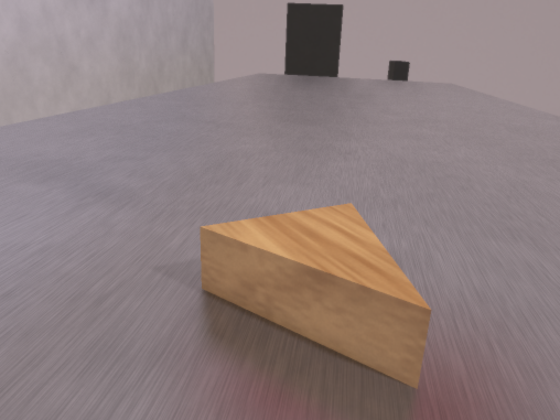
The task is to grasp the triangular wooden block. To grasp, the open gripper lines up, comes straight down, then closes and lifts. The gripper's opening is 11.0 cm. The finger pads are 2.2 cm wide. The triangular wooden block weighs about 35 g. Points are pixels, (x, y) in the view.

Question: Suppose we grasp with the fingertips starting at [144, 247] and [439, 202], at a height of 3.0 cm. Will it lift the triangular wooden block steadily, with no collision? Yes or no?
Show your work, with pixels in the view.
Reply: Way in: clear.
Between the pads: nothing. They close 0.6 cm short of it.
Answer: No
